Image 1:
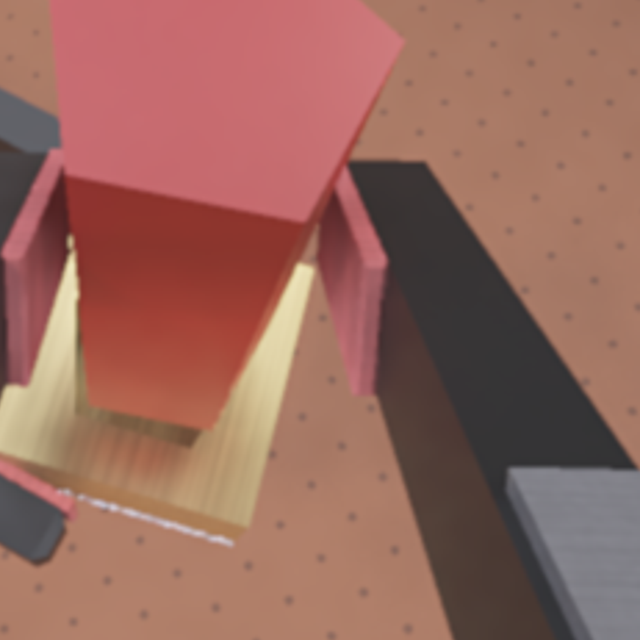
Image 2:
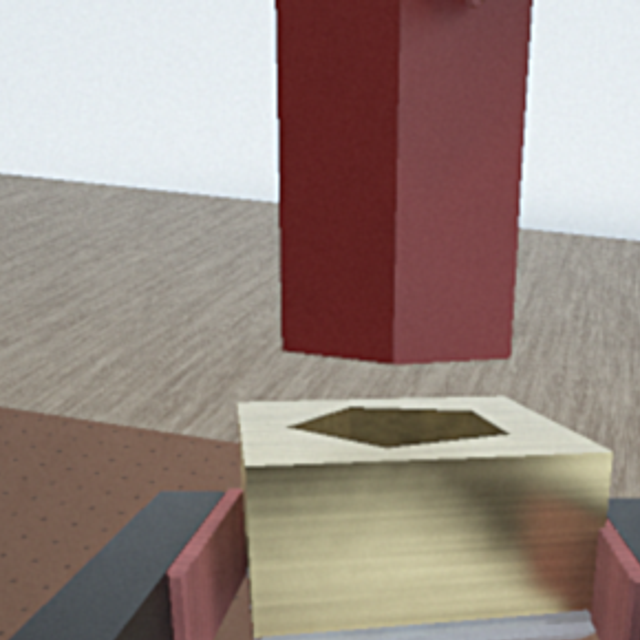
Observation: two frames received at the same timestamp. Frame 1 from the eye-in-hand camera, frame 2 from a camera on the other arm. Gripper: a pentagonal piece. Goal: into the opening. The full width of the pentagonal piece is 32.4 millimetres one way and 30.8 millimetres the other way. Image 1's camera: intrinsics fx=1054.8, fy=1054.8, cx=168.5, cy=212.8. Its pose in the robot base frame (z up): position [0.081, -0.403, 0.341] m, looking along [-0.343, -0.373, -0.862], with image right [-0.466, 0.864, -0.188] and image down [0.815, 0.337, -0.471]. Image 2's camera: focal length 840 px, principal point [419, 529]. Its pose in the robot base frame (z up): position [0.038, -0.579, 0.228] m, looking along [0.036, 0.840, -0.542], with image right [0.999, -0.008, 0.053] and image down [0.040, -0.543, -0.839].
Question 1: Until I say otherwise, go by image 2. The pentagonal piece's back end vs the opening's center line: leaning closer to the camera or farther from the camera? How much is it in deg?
0.0 degrees

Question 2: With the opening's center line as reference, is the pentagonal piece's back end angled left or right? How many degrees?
right, 0.9 degrees

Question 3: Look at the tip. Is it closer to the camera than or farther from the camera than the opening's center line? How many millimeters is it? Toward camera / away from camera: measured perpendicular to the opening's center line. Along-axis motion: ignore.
farther, 1.1 mm

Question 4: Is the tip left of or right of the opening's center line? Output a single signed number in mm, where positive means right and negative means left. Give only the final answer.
-0.6

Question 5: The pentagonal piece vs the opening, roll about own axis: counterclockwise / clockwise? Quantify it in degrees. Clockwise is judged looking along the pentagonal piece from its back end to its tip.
counterclockwise, 5.0 degrees

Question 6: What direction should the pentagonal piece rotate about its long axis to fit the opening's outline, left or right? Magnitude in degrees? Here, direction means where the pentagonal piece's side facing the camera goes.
left, 5.0 degrees
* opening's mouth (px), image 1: [156, 353]
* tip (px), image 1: [167, 335]
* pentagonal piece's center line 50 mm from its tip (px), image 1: [186, 220]
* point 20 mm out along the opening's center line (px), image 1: [162, 318]
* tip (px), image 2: [397, 351]
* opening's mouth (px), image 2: [401, 424]
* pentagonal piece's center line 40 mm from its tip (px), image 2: [404, 42]
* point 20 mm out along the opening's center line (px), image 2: [402, 284]
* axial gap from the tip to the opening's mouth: 10.5 mm
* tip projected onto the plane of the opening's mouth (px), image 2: [396, 422]
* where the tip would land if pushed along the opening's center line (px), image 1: [163, 353]
